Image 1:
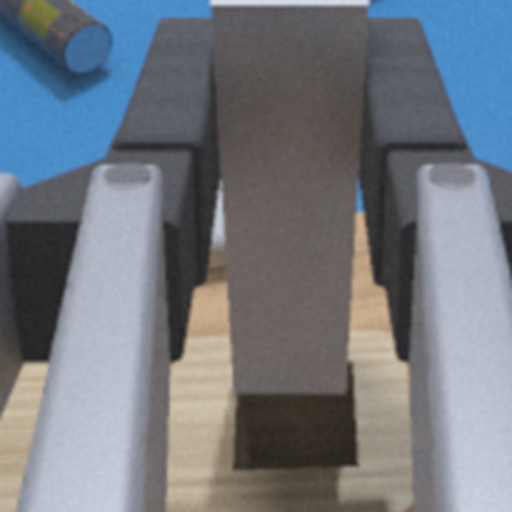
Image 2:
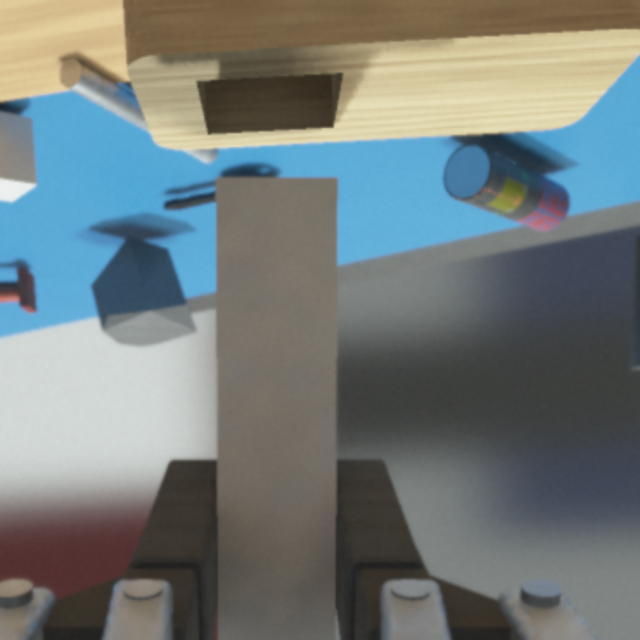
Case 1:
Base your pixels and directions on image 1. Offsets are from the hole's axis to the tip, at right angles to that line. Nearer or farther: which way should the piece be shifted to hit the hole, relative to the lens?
Nearer
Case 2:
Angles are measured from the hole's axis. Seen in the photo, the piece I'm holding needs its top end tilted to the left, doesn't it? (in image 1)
Yes
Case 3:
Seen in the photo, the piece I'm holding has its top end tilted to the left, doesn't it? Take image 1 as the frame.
No
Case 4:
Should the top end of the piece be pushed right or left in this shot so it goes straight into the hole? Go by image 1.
Left.
